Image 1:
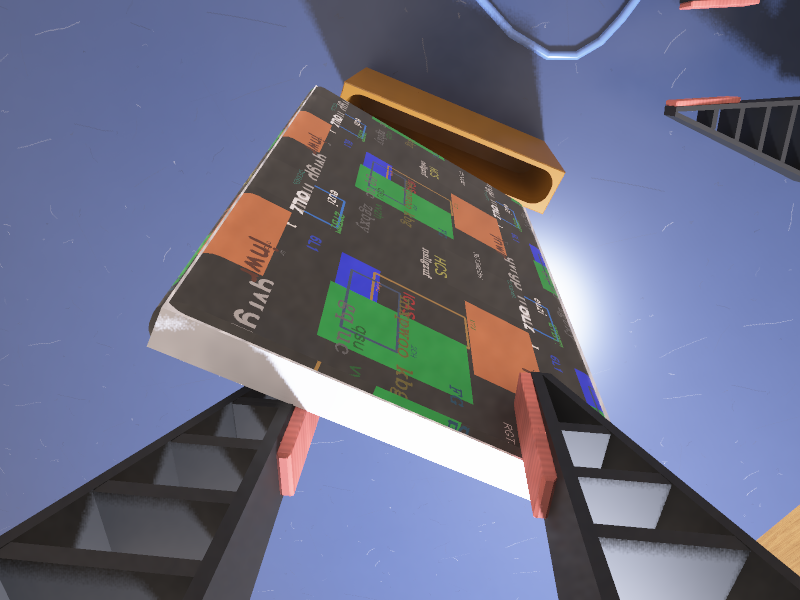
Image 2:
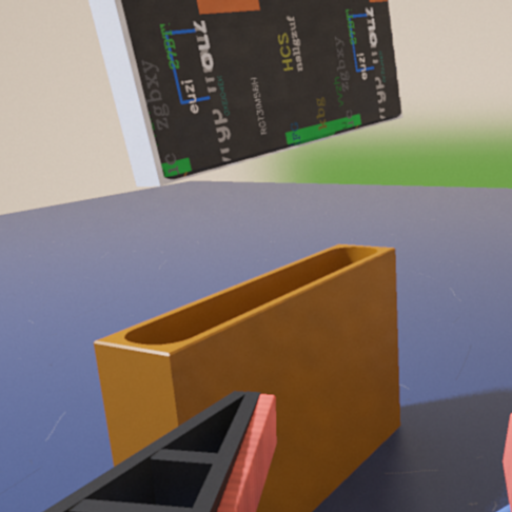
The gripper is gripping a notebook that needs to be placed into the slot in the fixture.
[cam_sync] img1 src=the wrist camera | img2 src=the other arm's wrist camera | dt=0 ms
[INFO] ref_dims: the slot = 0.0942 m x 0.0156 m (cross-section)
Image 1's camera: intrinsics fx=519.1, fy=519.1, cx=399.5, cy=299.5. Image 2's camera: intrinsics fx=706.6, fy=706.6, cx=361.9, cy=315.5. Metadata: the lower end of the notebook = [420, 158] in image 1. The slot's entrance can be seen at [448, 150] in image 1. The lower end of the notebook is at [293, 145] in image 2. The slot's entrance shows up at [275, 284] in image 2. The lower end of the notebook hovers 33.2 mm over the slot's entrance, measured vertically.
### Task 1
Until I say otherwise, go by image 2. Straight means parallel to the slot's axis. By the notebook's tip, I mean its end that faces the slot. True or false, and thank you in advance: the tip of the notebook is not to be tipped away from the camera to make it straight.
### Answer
True
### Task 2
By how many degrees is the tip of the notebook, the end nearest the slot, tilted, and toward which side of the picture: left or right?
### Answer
6° to the right
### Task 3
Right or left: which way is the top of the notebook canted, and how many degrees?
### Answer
Left, 6 degrees
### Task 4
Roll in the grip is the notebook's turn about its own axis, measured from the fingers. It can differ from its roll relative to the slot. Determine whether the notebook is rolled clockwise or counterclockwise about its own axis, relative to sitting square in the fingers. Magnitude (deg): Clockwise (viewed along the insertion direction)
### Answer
clockwise, 28 degrees
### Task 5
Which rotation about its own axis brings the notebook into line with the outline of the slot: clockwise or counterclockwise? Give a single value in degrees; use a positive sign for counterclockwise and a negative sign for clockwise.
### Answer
10
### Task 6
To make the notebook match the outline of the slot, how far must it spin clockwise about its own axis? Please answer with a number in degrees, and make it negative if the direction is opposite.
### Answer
-10
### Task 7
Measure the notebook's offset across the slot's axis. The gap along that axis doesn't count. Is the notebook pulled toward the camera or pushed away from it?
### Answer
pushed
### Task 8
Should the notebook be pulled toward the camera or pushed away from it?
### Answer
pulled
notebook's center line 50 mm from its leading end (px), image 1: [420, 220]
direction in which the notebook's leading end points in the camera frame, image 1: [0.03, -0.57, 0.82]
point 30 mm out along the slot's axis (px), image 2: [265, 163]
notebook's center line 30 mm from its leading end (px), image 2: [270, 17]
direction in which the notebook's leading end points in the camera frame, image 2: [0.15, 0.93, 0.34]
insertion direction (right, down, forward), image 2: [0.04, 0.95, 0.30]
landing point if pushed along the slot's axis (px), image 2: [302, 274]
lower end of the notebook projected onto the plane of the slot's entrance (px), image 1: [424, 139]
